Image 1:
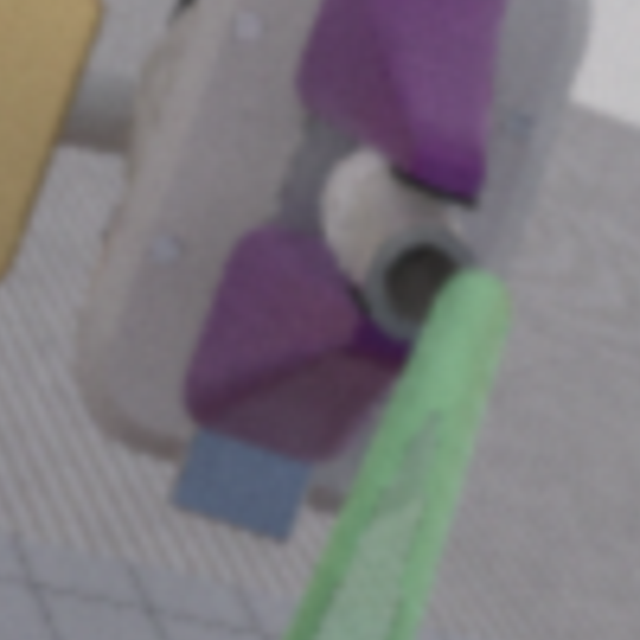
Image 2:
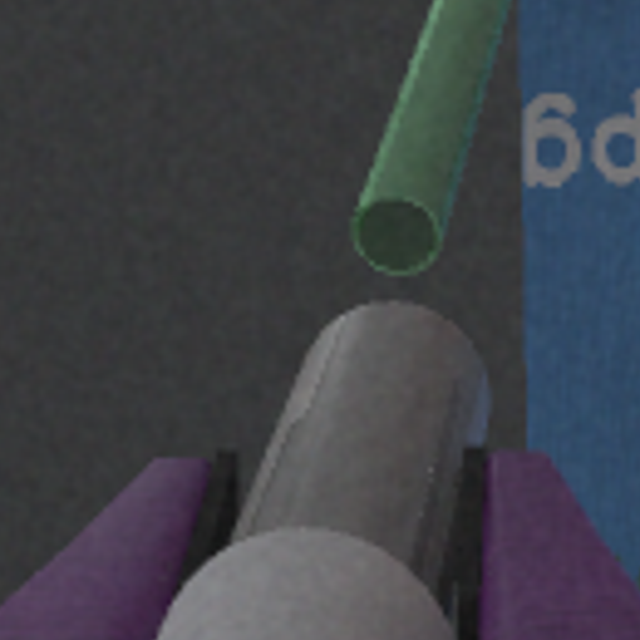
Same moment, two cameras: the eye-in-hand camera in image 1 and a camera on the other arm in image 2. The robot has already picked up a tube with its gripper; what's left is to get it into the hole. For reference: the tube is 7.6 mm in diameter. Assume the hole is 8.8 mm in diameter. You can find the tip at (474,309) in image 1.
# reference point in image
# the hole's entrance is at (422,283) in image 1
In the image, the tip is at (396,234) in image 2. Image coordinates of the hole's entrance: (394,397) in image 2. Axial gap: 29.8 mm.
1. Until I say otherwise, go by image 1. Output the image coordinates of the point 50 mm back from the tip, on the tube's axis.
(425,439)
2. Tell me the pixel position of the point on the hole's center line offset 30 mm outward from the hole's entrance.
(454,347)
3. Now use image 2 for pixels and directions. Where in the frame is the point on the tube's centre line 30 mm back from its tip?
(453,59)
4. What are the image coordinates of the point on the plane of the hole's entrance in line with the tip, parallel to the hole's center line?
(334,404)
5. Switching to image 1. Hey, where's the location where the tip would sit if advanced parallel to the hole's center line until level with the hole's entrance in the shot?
(440,249)
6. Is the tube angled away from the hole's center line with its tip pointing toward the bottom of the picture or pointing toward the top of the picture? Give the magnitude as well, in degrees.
down, 1°
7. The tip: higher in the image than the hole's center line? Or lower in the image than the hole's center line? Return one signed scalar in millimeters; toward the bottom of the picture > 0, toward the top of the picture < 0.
-3.6
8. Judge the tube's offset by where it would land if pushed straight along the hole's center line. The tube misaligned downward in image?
No
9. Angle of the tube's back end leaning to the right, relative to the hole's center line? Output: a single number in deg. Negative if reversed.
-12
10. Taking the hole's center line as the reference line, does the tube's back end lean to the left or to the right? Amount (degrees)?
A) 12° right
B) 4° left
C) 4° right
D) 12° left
D
